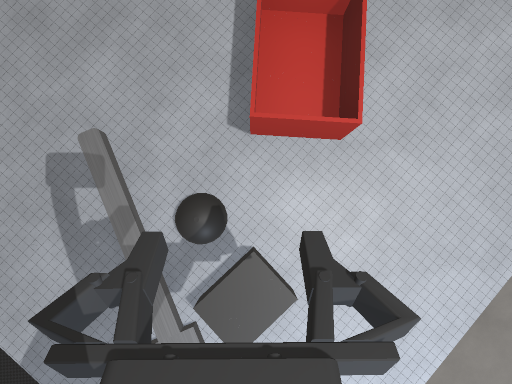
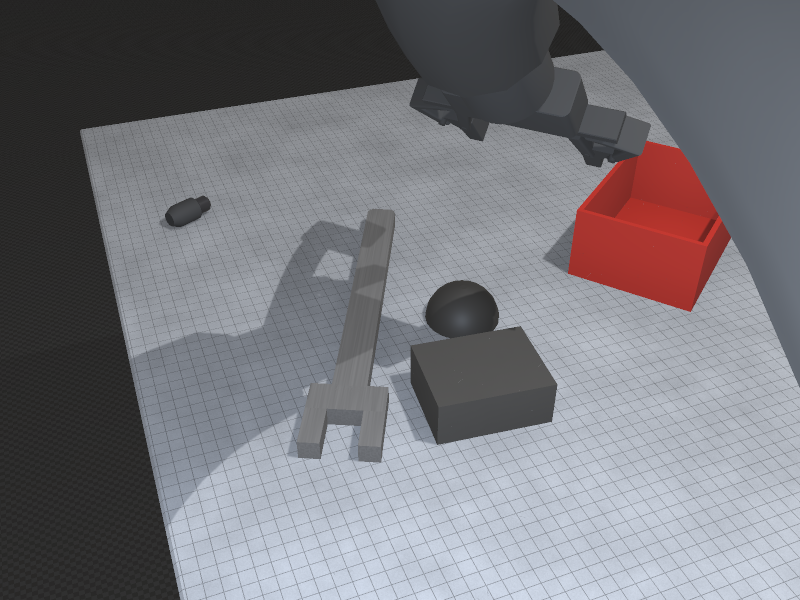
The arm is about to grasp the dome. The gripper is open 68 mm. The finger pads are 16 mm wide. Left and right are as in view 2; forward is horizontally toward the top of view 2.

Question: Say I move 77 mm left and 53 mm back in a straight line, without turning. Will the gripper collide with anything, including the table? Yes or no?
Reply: No
